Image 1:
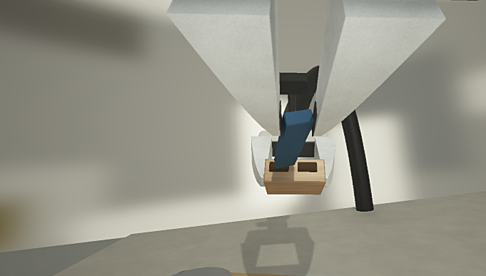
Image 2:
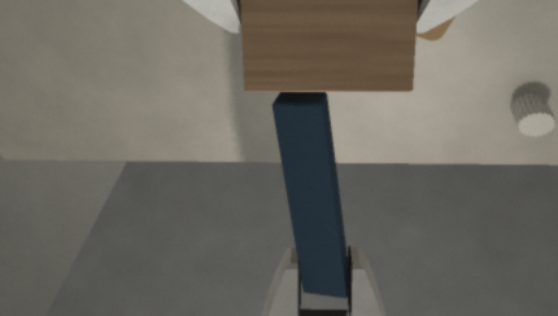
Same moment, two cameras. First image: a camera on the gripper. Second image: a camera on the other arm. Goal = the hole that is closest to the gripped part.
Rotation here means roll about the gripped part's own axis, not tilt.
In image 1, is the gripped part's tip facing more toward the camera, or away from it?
Away
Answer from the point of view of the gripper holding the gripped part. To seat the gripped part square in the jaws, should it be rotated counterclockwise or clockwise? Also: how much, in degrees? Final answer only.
Clockwise, 14°
